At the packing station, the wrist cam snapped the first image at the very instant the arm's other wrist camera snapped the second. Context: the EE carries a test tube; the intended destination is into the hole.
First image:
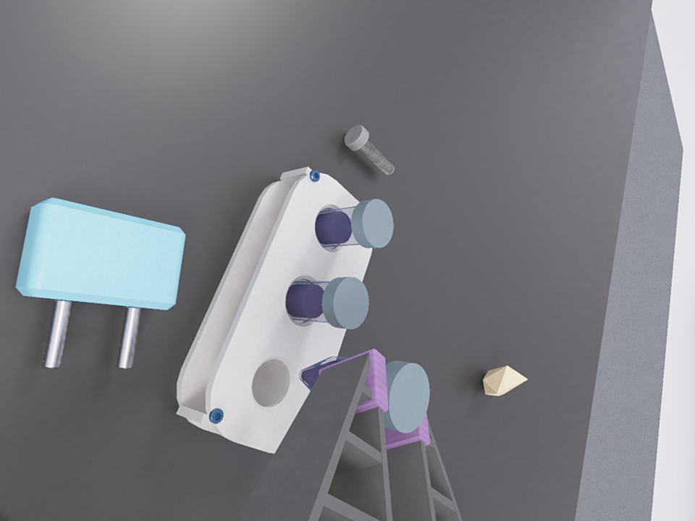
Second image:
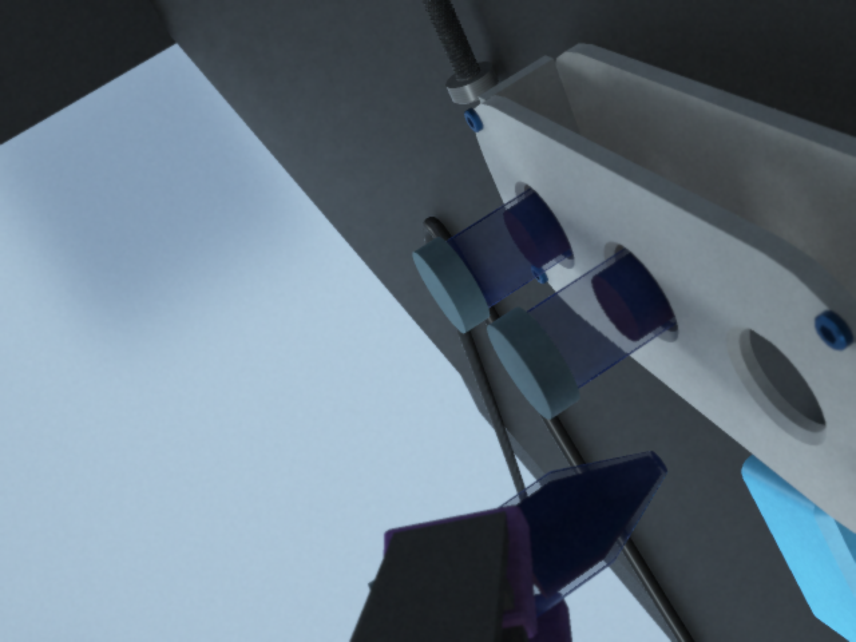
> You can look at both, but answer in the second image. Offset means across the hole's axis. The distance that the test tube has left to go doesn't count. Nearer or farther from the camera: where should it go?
nearer
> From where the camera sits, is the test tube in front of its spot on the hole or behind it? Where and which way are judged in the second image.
behind
